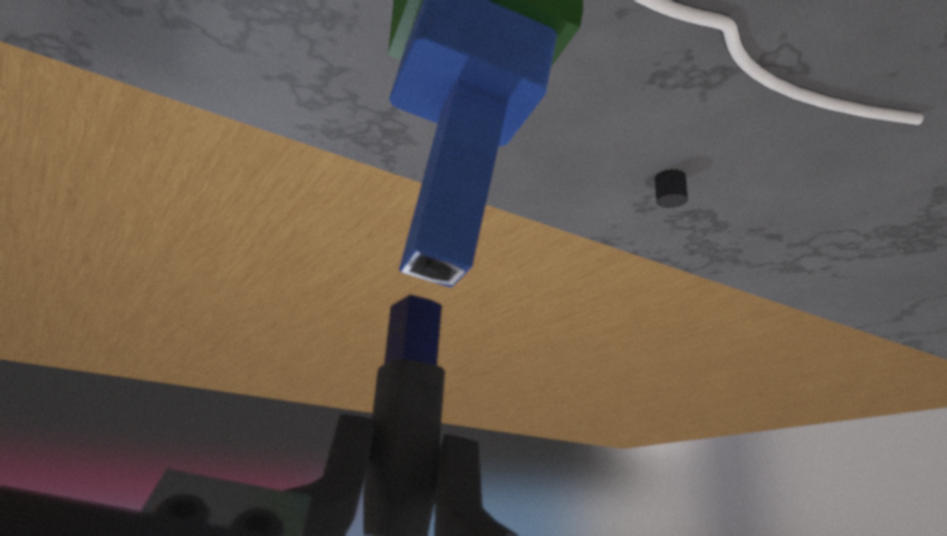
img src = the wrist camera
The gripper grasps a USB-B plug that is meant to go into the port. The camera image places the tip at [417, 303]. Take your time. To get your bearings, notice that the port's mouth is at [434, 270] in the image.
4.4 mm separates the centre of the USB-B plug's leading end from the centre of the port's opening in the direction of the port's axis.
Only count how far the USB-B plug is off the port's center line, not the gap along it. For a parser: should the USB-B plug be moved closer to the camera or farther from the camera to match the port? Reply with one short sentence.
It should be moved closer to the camera.
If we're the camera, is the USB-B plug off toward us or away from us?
away from us
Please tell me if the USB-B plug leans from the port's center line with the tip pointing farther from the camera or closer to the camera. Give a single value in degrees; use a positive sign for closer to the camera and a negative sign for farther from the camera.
2
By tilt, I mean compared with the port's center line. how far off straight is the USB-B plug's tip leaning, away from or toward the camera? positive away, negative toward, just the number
-2°
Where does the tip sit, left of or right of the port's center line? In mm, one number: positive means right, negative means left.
-1.4
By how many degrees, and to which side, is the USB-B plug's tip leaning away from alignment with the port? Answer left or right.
8 degrees, left
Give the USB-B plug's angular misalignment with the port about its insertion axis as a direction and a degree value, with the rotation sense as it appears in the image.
clockwise 11 deg
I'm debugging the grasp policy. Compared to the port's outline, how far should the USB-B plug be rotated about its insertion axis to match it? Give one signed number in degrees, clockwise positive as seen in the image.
-11°
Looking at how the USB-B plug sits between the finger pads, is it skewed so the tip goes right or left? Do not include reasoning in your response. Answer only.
Left
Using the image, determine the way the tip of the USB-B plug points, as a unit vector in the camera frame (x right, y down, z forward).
[0.06, -0.92, 0.38]
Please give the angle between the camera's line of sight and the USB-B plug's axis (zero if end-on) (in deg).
71
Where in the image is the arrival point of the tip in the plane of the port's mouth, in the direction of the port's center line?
[423, 281]
